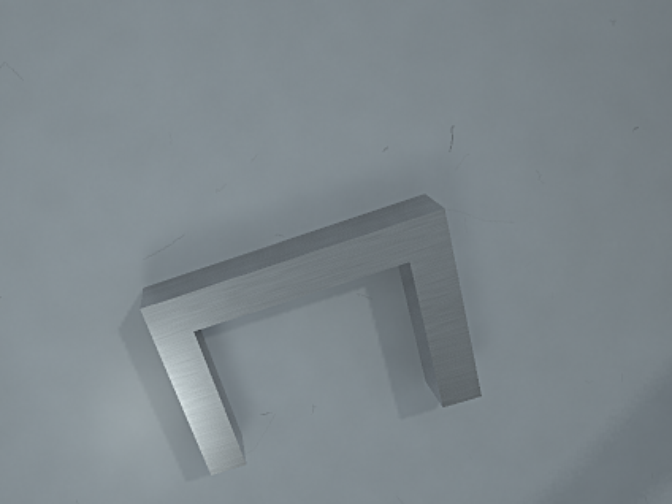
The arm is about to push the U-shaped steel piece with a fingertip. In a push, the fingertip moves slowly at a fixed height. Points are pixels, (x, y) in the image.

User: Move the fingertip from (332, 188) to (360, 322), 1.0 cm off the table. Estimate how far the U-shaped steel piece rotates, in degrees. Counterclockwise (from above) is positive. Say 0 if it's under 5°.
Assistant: -29
